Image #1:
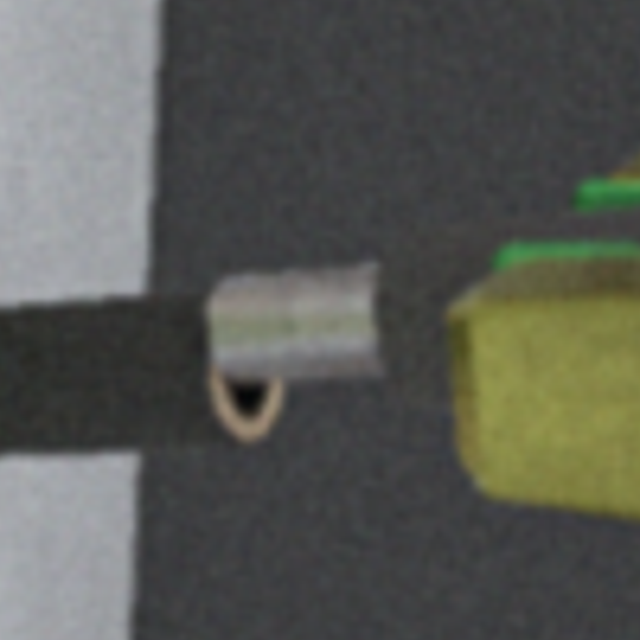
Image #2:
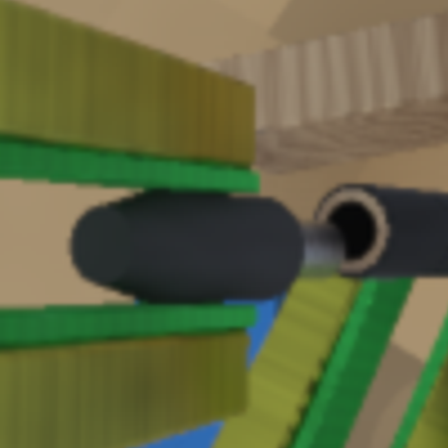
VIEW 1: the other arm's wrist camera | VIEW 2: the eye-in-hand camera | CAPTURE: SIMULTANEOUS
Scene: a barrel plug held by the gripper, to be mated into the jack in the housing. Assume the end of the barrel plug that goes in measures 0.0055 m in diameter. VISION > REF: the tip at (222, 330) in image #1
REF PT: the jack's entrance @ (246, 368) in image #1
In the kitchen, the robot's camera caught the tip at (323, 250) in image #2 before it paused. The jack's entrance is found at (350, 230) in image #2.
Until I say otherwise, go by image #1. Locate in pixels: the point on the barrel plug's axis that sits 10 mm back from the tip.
(394, 319)

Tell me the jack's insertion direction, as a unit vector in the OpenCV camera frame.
[-0.84, 0.05, 0.53]

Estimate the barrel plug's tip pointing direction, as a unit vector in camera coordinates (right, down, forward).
[-0.84, 0.05, 0.53]

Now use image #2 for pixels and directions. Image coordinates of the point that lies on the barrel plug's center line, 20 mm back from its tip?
(200, 247)

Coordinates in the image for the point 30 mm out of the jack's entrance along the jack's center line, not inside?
(155, 221)

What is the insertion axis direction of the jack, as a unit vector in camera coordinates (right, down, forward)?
[0.46, 0.03, 0.89]

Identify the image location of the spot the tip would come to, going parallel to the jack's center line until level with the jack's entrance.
(324, 250)

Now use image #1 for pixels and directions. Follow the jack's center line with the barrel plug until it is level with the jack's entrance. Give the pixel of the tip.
(220, 331)
